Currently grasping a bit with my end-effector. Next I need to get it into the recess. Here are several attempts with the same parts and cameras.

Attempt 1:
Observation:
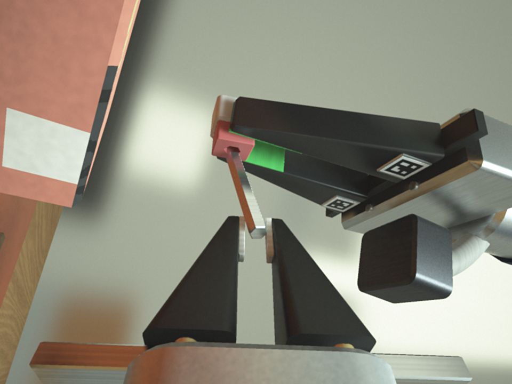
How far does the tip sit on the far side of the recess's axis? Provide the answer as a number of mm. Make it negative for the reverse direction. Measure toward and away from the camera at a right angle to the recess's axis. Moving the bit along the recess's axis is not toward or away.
2.7

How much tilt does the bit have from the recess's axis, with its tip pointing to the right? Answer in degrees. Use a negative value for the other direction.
-12

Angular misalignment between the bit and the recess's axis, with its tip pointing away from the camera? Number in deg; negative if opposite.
29

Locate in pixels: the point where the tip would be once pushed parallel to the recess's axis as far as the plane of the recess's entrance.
(233, 153)

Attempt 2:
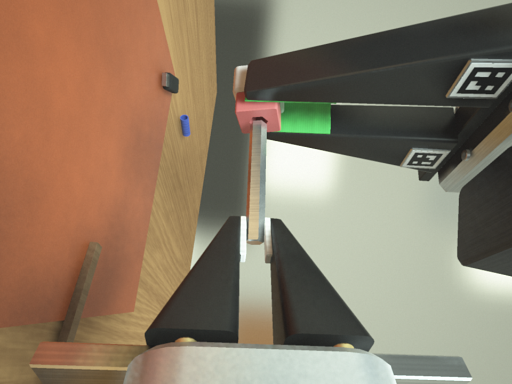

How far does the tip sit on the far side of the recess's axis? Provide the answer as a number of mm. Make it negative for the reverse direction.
0.0

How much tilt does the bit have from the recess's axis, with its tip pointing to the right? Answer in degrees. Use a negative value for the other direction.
0

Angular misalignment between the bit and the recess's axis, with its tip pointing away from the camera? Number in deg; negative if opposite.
0

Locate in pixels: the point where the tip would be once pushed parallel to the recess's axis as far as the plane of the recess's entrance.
(258, 121)

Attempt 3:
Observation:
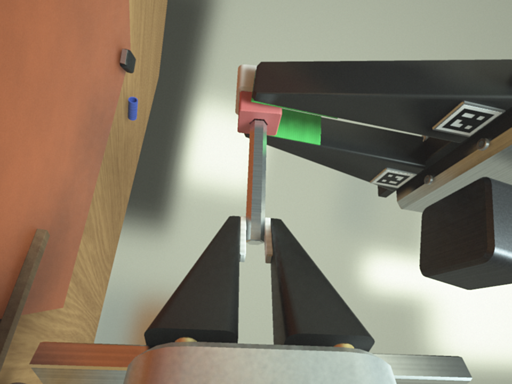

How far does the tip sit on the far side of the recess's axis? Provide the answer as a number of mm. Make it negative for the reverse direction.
0.0

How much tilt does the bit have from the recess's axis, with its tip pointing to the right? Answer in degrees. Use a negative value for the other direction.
0

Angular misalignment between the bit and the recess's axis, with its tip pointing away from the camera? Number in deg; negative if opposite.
0

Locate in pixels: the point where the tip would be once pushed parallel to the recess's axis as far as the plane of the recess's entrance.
(258, 123)

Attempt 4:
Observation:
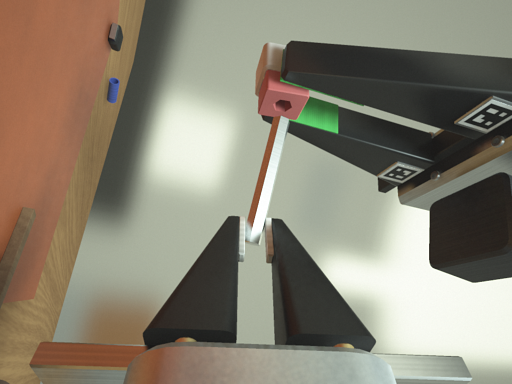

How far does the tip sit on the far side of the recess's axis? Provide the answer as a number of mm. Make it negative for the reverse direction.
1.3

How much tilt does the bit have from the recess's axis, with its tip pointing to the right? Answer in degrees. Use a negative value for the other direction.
13

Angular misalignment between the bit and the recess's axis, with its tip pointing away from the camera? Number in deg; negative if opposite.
-8

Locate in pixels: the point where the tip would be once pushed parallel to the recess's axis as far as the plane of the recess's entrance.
(281, 107)

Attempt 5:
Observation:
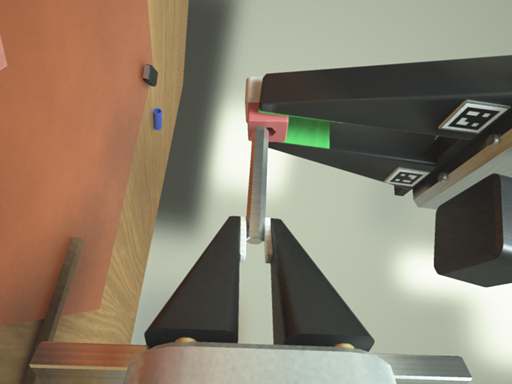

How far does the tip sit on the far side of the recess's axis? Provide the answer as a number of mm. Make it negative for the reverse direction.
-3.0

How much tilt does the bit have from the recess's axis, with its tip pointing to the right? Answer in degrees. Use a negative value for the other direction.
1

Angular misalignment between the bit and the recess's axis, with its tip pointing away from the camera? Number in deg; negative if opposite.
6

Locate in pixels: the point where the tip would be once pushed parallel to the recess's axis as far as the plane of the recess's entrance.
(260, 128)

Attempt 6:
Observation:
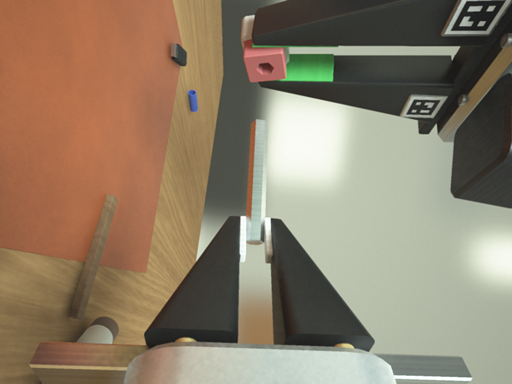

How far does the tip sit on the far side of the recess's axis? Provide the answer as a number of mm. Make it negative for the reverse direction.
0.7

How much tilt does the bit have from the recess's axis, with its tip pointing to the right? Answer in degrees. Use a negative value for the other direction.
0

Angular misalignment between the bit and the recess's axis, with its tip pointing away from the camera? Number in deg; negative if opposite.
1

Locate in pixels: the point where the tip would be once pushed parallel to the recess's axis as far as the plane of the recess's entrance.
(261, 69)

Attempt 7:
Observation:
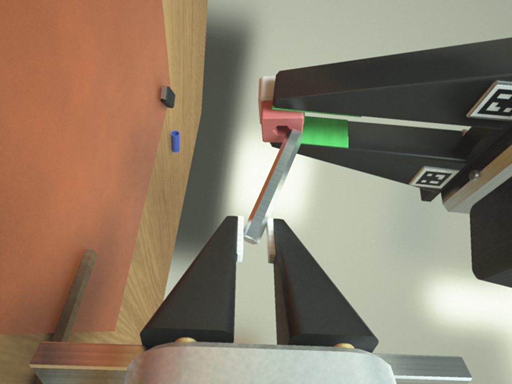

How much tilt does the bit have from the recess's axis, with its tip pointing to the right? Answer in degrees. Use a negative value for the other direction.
20

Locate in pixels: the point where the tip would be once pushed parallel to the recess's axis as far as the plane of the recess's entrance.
(295, 130)

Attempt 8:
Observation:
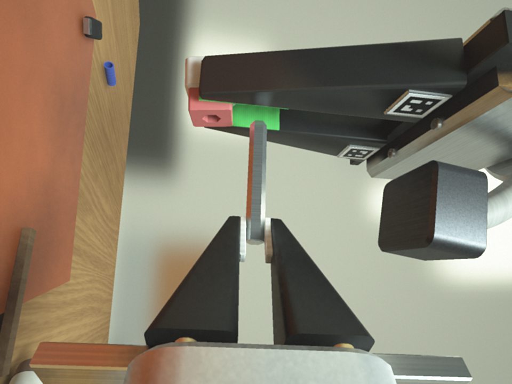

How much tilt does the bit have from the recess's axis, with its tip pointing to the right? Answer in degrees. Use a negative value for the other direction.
4

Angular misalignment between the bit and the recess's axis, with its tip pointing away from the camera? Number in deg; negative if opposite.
10

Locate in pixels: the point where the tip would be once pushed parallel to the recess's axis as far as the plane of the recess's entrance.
(258, 118)
